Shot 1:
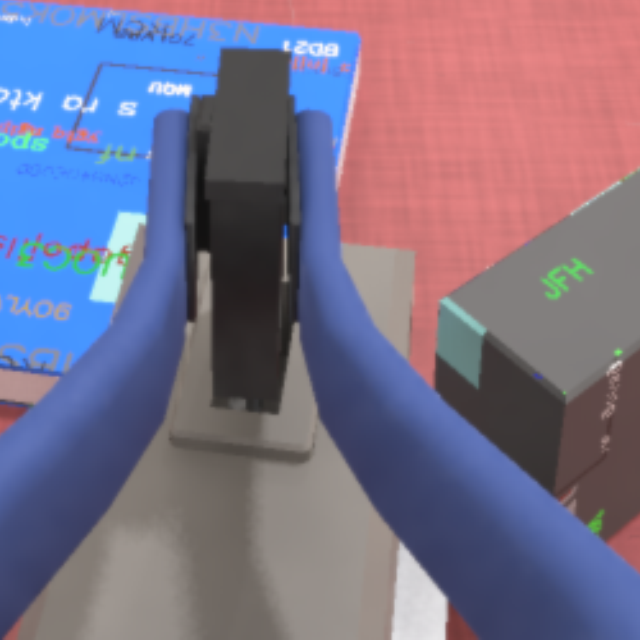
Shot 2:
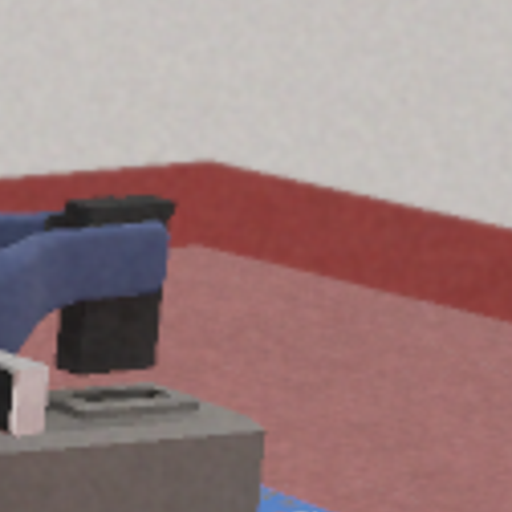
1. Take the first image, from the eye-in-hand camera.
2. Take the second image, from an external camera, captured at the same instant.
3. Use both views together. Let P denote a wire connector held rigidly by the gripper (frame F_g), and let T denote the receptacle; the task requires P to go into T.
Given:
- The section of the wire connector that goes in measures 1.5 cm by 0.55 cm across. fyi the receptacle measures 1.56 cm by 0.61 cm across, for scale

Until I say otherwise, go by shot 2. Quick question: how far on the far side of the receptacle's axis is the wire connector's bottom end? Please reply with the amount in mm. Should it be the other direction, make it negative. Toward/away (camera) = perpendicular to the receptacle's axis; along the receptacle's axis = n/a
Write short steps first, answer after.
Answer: Shot 2: bottom at (104,368), receptacle at (118,394)
Shot 1: bottom at (249,333), receptacle at (257,342)
Let g be the gap along the axis, d the offset away from shot 2's camera, and s the offset to the right in shot 2
s ≈ -2.3 mm
In shot 2 it looks 3.7 mm out along the axis: 0.98 g + 0.21 d = 3.7
In shot 1 it looks -0.7 mm across the axis (right is positive): -0.69 d + 0.72 s = -0.7
Solving: g = 4.1 mm, d = -1.4 mm
Answer: -1.4
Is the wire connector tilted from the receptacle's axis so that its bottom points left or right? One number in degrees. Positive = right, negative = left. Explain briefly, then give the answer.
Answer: Bottom at (104,368)
20 mm back along its center line: (117,236)
If it were straight, that would be at (115,236)
The difference has a component of 2.3 px right
At about 6.82 px/mm, that's 2.3 / 6.82 = 0.3 mm
Its back end leans asin(0.3 / 20) = 1° that way, so its bottom points left
Answer: -1
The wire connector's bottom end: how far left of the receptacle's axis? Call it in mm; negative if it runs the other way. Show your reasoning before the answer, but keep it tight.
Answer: Bottom at (104,368), receptacle at (118,394)
Gap along the axis ≈ 4.1 mm
Pushed straight in, it lands at (102,395)
Its miss has a component of 15.6 px left
Scale that way ≈ 6.76 px/mm
Offset = 15.6 / 6.76 = 2.3 mm
Answer: 2.3
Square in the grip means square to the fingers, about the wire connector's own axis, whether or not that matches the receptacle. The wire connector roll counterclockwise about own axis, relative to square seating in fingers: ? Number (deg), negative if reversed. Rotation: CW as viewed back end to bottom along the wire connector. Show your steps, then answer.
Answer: Across its bottom, its midline runs from (66,372) to (142,364)
Square in the fingers, that would run from (68,373) to (140,364)
So it's rolled about 3° clockwise
Answer: -3
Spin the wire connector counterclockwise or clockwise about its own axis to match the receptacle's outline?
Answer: Clockwise
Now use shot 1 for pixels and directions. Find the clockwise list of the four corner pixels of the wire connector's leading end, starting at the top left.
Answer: (224,269), (283,272), (277,403), (212,399)
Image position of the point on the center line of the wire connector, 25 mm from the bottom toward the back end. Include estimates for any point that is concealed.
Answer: (250,114)
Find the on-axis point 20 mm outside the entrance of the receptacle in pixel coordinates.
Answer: (253,178)
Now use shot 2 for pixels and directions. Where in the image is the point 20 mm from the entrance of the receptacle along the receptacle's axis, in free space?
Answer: (128,263)
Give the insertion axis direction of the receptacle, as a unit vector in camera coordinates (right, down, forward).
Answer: [-0.04, 0.97, 0.24]
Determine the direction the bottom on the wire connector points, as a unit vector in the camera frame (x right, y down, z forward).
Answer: [-0.06, 0.97, 0.25]
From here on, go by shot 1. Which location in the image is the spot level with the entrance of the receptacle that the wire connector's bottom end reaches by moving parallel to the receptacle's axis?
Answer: (250,365)
